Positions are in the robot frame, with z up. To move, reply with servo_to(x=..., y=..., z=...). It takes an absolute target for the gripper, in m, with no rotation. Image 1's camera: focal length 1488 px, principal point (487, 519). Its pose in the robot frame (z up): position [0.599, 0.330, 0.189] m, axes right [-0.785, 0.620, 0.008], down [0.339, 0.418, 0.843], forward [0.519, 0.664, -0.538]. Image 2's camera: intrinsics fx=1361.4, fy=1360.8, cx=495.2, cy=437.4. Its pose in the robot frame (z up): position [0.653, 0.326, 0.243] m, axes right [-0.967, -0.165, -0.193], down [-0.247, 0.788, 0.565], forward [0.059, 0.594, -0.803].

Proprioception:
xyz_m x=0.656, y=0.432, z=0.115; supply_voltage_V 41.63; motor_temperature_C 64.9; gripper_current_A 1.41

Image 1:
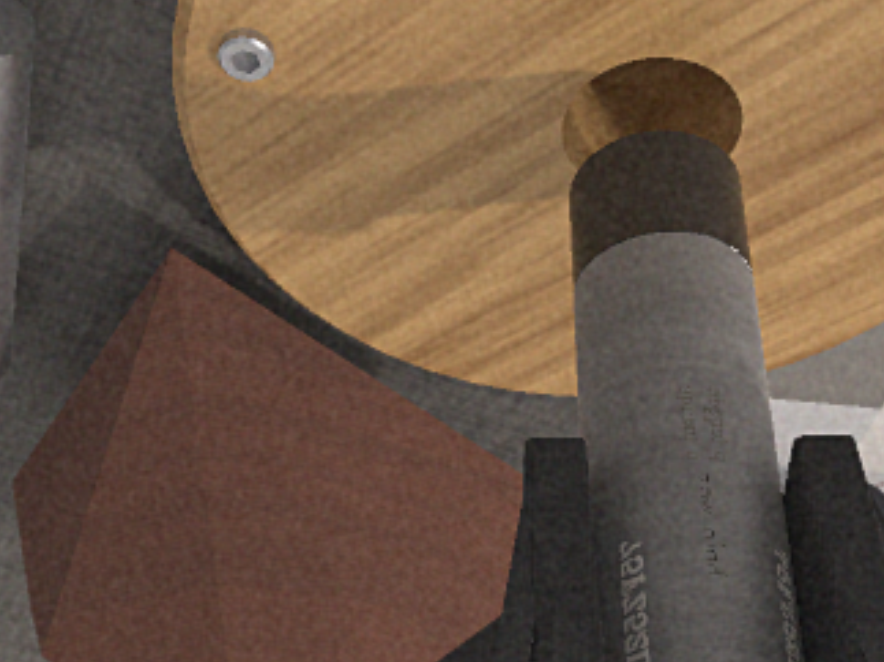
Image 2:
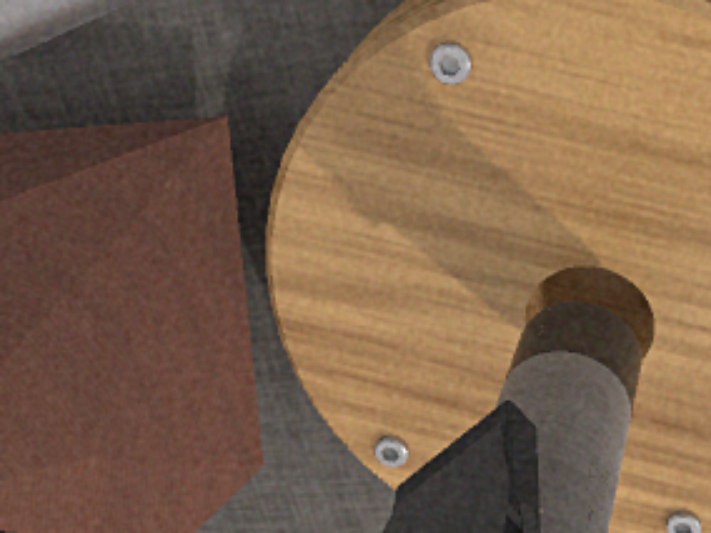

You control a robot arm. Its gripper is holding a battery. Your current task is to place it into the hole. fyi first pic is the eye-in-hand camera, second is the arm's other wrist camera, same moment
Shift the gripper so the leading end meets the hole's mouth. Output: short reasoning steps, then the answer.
Now at x=0.656, y=0.432, z=0.115
Move by x=0.000, y=0.001, z=-0.010
x: 0.656 + 0.000 = 0.656
y: 0.432 + 0.001 = 0.433
z: 0.115 - 0.010 = 0.105
Final answer: servo_to(x=0.656, y=0.433, z=0.105)
